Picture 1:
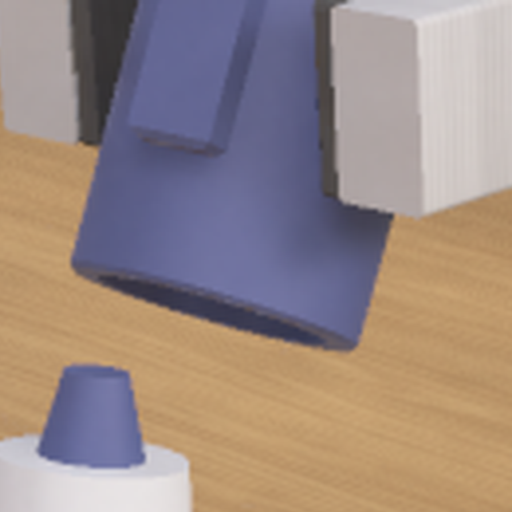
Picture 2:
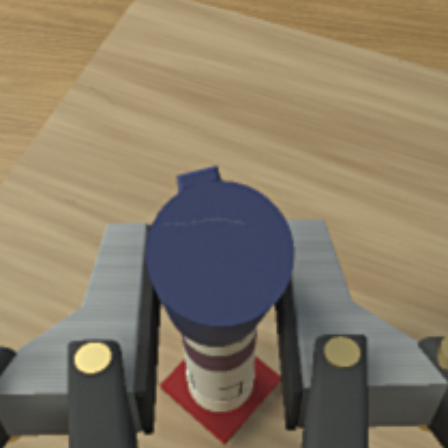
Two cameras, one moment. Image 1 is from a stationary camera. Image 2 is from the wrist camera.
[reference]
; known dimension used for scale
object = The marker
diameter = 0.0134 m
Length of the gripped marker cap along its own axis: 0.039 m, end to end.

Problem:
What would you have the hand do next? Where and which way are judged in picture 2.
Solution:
Tilt the gripped marker cap's upper end 18° farther from the camera, pivoting on its lower end. Shift the gripped marker cap 0.0005 m right and 0.0096 m farther from the camera. Then slide it straight on.
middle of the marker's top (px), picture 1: (96, 371)
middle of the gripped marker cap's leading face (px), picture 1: (213, 310)
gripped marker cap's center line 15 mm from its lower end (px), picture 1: (277, 71)
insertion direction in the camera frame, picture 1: [-0.09, 0.93, 0.36]
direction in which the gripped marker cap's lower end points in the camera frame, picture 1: [-0.27, 0.96, 0.11]
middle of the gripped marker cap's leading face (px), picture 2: (215, 296)
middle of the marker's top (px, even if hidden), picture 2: (217, 258)
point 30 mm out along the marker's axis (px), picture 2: (214, 163)
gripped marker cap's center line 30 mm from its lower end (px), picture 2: (219, 265)
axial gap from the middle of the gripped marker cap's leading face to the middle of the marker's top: 0.0031 m
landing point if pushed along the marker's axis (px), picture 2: (215, 303)
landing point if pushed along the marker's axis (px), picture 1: (209, 360)
